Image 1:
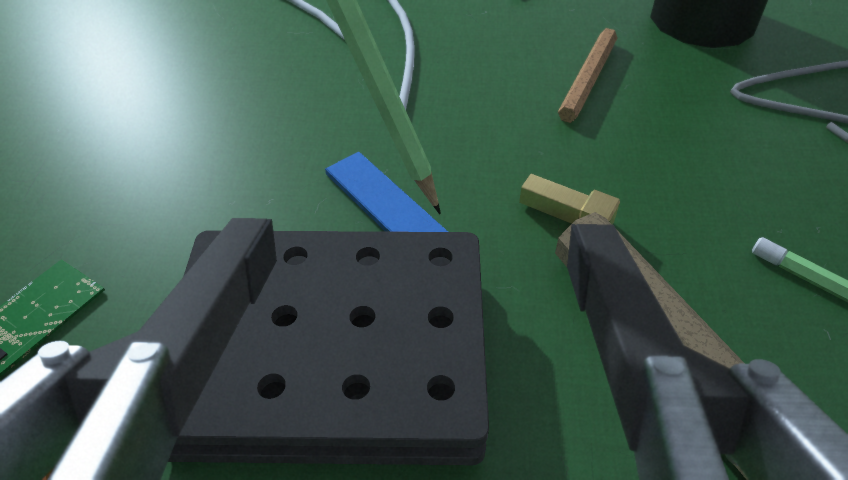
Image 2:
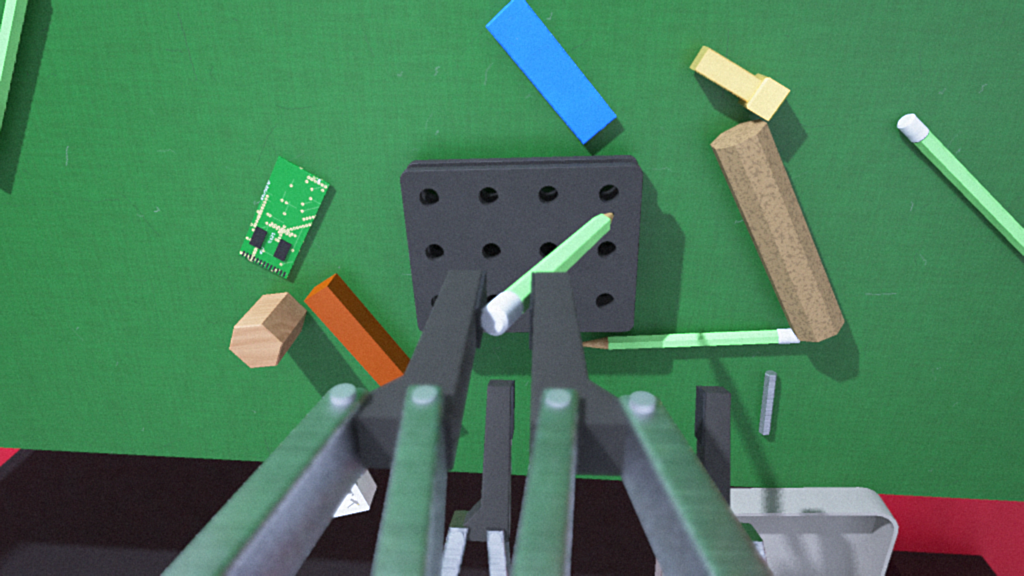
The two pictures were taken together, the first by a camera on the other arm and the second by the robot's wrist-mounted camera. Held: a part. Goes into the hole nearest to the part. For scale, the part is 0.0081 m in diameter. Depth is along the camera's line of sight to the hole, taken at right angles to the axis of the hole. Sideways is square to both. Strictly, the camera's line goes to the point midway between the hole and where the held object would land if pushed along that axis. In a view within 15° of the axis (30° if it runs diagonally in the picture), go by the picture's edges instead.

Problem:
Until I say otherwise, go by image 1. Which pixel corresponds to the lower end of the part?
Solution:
(439, 213)
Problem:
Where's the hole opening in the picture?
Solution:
(440, 256)
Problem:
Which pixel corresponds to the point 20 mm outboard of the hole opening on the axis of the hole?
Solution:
(441, 222)
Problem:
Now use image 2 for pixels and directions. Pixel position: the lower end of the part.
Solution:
(613, 213)
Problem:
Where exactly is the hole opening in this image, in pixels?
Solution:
(609, 194)
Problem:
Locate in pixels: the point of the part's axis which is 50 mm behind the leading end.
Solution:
(579, 243)
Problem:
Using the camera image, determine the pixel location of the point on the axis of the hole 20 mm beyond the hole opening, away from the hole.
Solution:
(613, 208)
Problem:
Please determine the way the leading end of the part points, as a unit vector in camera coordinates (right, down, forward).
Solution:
[0.39, -0.33, 0.86]
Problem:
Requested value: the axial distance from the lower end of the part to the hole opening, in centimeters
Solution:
2.52 cm
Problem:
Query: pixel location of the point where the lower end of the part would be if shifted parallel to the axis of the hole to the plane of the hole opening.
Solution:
(607, 195)
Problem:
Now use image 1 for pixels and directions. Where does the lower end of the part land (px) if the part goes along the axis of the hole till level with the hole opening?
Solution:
(439, 257)
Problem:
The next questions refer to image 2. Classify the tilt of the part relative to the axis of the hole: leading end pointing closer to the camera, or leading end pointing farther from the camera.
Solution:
farther
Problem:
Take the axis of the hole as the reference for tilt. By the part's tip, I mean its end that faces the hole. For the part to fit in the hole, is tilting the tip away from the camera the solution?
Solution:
No
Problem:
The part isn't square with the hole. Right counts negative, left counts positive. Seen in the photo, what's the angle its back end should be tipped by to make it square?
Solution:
-17°
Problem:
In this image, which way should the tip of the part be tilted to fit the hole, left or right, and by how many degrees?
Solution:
Left, 17 degrees
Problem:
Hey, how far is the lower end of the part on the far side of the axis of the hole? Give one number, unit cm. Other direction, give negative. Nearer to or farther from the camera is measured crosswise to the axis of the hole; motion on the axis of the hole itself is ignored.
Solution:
0.03
